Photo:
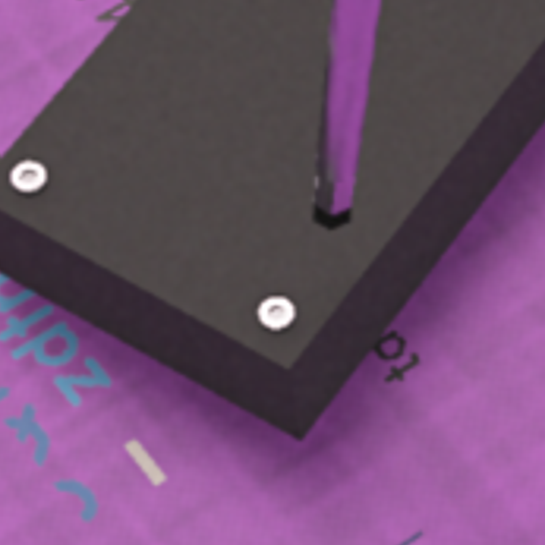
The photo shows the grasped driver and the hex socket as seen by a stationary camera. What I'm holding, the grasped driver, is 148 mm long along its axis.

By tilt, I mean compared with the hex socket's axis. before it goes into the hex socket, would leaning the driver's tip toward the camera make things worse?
no
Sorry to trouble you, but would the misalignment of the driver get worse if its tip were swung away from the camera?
Yes
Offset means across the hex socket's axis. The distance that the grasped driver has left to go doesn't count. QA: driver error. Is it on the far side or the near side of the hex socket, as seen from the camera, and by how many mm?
Near side, 7.0 mm
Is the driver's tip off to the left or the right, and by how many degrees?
The left, 6.1°
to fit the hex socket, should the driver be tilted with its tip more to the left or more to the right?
right
